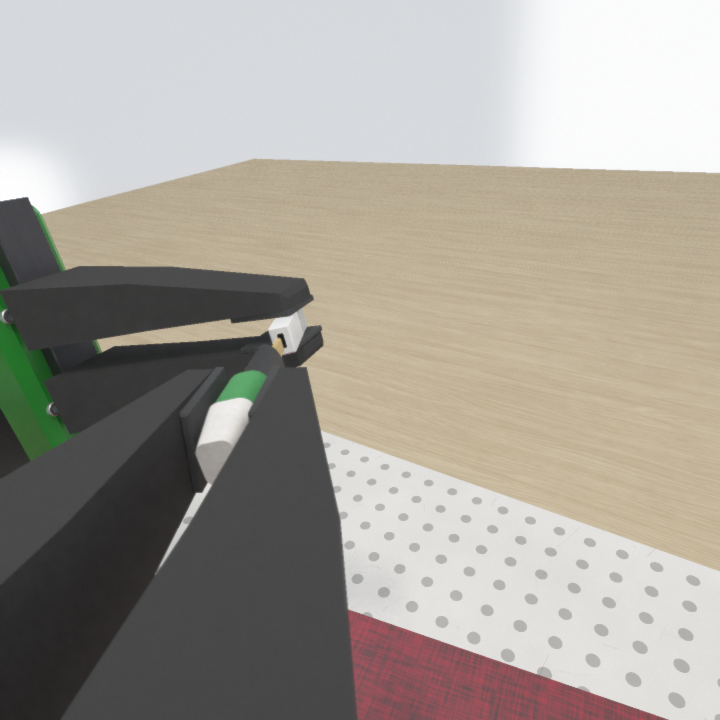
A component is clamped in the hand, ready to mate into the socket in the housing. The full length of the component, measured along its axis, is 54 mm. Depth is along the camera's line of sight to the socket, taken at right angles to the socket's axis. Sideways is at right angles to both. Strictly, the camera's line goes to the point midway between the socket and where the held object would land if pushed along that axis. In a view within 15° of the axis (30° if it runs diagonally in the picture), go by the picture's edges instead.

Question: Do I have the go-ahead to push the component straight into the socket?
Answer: Yes. It's lined up and straight, so slide it straight in.

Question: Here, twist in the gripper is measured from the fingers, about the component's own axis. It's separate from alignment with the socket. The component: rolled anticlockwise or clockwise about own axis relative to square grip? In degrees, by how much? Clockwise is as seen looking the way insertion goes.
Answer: 11° anticlockwise
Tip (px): (280, 344)
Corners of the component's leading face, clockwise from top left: (275, 338), (280, 337), (284, 351), (279, 352)
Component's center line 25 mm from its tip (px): (259, 385)
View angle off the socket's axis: 21°
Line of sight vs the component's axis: 22°

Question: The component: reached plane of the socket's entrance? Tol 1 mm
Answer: No
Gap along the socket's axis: 3.3 mm
